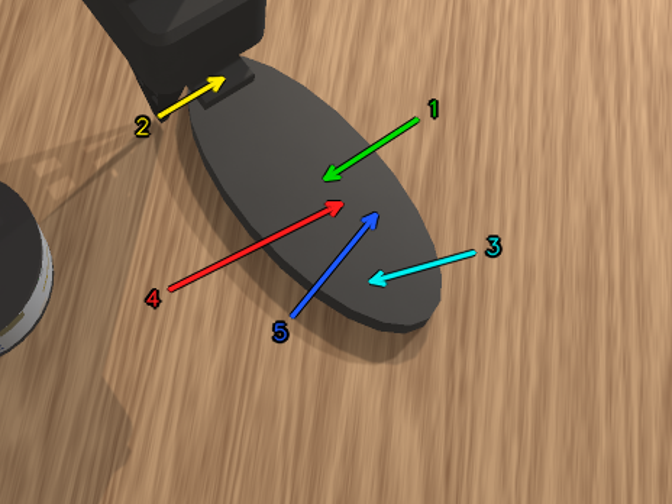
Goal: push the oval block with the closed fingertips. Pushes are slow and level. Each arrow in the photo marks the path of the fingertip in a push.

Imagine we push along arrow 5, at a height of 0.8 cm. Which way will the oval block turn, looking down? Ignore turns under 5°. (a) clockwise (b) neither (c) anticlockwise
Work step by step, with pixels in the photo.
The push goes from (292, 315) to (375, 214).
In the photo, it goes mostly up.
The center of mass is at (308, 188).
The push's line passes right of the center of mass.
Pushing up, right of the center of mass, turns it counterclockwise.
Answer: c
